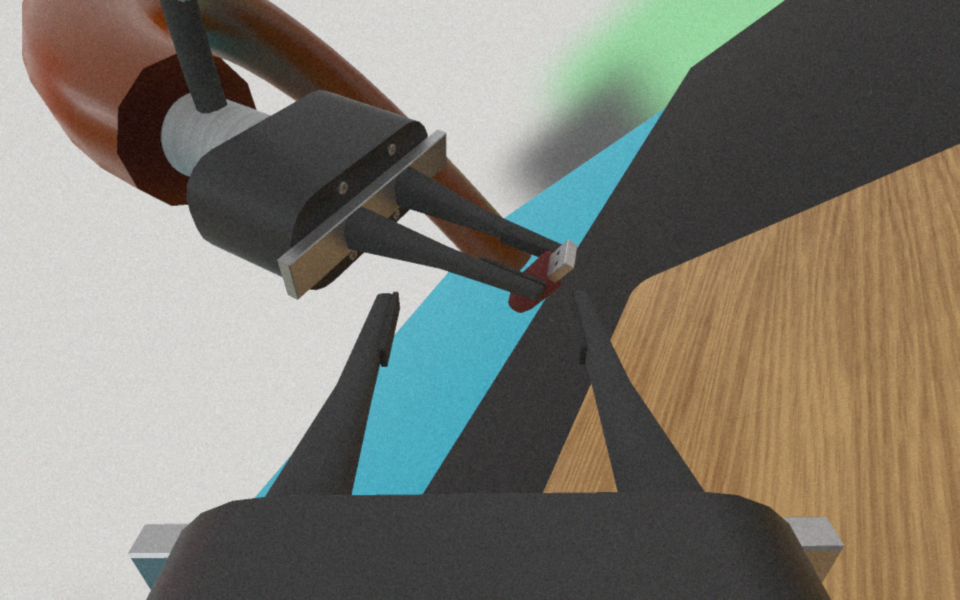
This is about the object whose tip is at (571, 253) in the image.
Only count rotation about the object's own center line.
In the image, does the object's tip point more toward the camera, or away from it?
Toward
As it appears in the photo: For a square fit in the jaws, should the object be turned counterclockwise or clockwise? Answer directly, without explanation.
Clockwise
